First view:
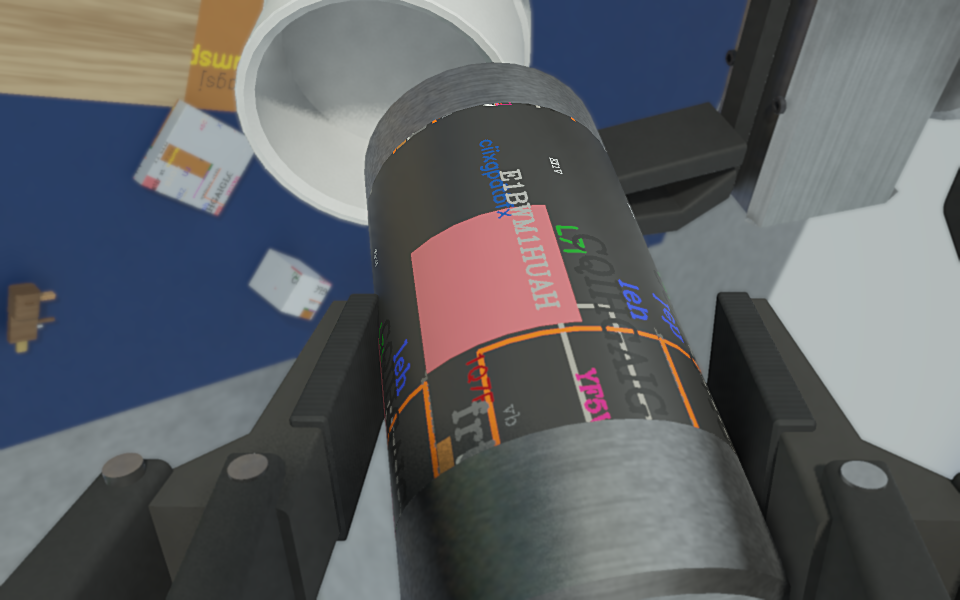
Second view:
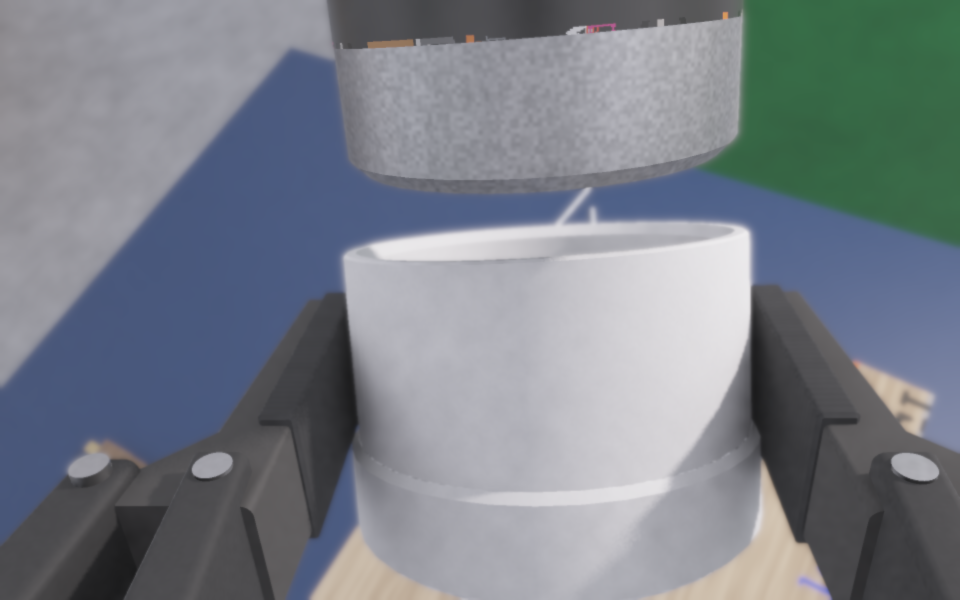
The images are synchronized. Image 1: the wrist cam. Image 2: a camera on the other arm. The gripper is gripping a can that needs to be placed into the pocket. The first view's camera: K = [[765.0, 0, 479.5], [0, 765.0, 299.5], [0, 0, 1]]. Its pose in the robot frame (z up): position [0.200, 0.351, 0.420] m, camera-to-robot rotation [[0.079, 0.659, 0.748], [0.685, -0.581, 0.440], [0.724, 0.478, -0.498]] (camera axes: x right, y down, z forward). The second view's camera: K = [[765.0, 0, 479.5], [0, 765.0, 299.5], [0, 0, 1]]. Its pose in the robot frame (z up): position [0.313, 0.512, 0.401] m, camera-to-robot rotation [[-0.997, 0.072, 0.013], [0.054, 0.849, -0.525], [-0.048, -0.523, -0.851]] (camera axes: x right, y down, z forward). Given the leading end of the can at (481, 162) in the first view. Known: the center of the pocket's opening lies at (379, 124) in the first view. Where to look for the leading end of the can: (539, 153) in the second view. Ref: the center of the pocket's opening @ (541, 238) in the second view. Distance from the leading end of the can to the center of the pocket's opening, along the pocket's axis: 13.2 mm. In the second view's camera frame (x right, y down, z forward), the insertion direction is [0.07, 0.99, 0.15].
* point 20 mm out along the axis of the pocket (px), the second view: (534, 116)
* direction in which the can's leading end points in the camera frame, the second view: [0.08, 0.93, 0.35]
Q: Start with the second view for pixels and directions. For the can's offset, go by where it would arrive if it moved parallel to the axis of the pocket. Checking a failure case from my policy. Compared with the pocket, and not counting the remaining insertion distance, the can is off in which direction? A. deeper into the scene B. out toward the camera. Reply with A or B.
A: B
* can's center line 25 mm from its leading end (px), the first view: (500, 241)
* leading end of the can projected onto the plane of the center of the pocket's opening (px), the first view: (483, 125)
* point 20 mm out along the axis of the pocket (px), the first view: (366, 180)
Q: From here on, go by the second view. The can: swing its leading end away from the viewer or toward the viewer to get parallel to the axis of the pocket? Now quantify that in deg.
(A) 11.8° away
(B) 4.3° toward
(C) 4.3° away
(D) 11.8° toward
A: D
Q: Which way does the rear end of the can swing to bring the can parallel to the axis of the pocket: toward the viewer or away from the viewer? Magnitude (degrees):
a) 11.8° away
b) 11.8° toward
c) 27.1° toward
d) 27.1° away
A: a
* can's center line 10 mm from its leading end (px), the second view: (535, 76)
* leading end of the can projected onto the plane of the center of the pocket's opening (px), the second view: (544, 251)
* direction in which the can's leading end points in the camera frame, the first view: [-0.15, -0.74, 0.66]
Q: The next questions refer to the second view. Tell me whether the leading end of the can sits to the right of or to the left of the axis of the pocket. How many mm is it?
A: 0 mm
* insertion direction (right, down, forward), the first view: [0.05, -0.75, 0.66]
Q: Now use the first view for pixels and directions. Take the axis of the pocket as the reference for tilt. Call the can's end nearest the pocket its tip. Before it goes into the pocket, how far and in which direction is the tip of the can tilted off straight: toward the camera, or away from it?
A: 2.3° away from the camera
